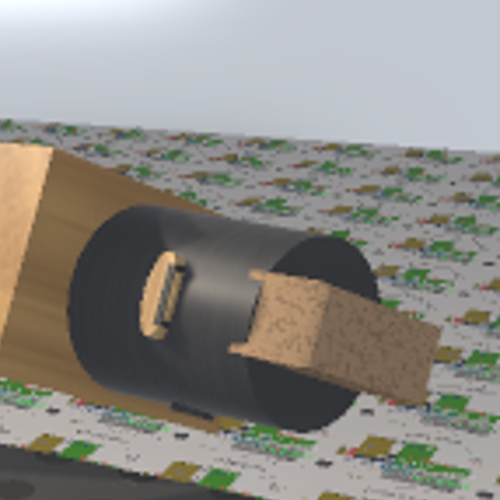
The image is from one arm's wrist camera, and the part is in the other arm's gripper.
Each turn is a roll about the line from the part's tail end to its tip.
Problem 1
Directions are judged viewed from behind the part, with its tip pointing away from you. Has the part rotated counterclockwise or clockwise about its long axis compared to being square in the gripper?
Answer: counterclockwise
